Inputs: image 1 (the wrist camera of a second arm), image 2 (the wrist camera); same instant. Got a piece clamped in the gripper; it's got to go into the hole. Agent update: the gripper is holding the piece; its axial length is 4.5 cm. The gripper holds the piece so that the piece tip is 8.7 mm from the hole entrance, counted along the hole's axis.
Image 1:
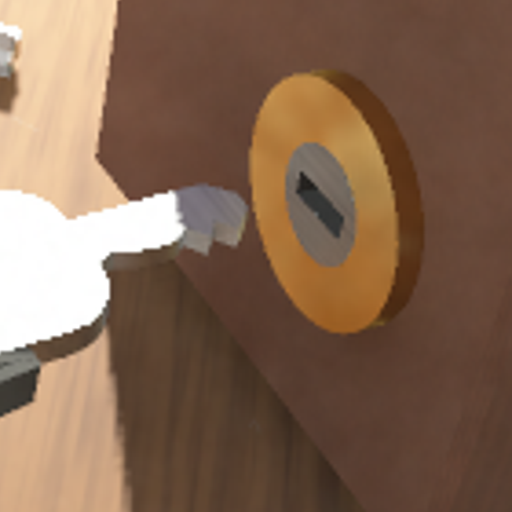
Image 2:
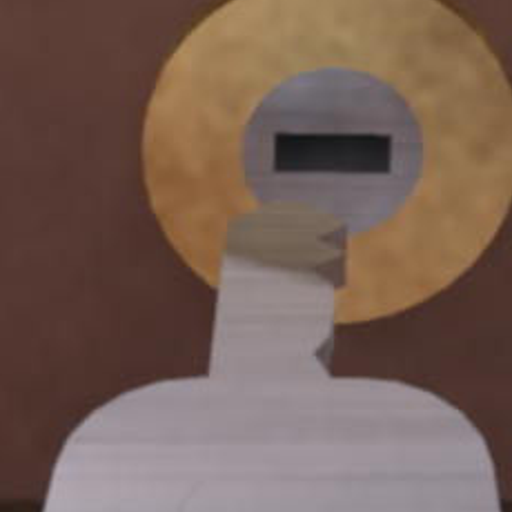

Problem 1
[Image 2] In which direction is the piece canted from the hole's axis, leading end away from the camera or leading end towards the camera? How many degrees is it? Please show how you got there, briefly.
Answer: If it were straight, the piece would be seen about 28° from end-on
It's seen about 32° from end-on
Its back end leans 32 - 28 = 4° away from the camera, so its leading end points towards the camera
Answer: 4° towards
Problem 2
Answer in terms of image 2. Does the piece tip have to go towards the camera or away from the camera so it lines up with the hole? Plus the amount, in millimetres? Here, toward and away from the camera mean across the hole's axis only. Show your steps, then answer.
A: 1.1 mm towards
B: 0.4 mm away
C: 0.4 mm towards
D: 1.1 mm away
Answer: Image 2: leading end at [288, 216], hole at [332, 153]
Image 1: leading end at [241, 208], hole at [320, 205]
Let g be the gap along the axis, d the offset away from image 2's camera, and s the offset to the right in image 2
s ≈ -3.4 mm
In image 2 it looks 4.6 mm out along the axis: 0.43 g + 0.9 d + 0.03 s = 4.6
In image 1 it looks 9.1 mm out along the axis: 0.85 g + 0.36 d - 0.39 s = 9.1
Solving: g = 8.7 mm, d = 1.1 mm
Answer: A
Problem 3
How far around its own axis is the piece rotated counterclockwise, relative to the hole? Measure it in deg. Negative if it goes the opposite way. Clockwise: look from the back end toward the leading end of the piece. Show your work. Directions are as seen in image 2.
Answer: Across its leading end, its midline runs from [270, 216] to [305, 217]
Matched to the hole, that would run from [270, 216] to [305, 217]
So it's rolled about 0°
Answer: 0
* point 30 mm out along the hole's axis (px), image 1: [92, 256]
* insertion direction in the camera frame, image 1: [0.94, -0.20, 0.28]
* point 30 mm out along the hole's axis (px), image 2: [335, 372]
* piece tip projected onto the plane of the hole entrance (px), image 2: [290, 164]
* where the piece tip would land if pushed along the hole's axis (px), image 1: [303, 194]
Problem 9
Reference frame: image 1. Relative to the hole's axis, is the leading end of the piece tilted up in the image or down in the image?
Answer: up
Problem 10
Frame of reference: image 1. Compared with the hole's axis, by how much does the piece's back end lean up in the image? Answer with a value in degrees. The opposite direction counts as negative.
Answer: -3
